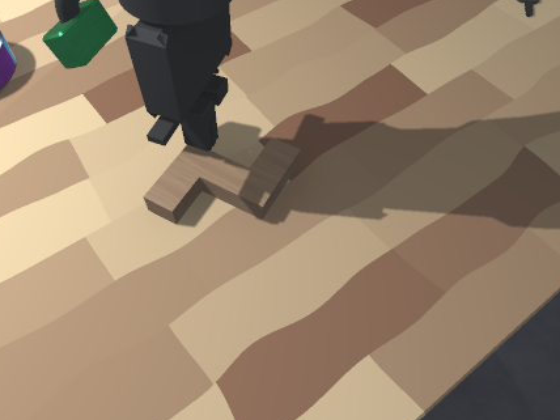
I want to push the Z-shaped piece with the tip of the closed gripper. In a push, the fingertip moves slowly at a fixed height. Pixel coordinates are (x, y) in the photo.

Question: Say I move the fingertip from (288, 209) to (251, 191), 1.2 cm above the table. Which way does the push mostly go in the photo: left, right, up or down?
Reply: left

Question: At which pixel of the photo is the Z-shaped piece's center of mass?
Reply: (225, 179)

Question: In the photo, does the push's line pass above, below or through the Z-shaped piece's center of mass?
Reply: Through it

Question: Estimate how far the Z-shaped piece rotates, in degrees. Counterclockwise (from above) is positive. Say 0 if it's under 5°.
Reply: 0
